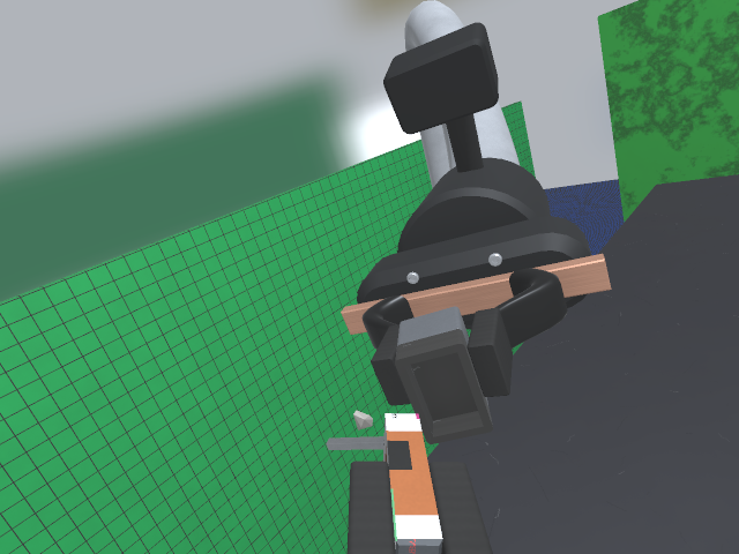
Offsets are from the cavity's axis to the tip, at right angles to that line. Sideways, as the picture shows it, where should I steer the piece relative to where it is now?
Further right
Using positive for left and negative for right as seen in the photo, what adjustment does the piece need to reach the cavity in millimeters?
-11.9 mm
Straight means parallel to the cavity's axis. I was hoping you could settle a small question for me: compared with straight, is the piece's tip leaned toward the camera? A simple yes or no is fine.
No
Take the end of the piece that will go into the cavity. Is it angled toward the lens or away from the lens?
Away from the lens
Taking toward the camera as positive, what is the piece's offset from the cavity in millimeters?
-1.2 mm
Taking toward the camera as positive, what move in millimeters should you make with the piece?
1.2 mm
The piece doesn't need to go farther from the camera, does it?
No, it doesn't.
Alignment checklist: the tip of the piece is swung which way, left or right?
left
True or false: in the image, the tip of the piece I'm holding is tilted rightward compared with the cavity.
False
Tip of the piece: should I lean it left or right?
Right.
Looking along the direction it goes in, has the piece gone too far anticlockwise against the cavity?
No
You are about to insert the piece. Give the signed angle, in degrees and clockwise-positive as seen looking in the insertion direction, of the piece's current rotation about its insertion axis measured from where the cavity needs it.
+22°
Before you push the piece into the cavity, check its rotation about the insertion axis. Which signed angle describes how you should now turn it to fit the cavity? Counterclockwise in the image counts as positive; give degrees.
+22°
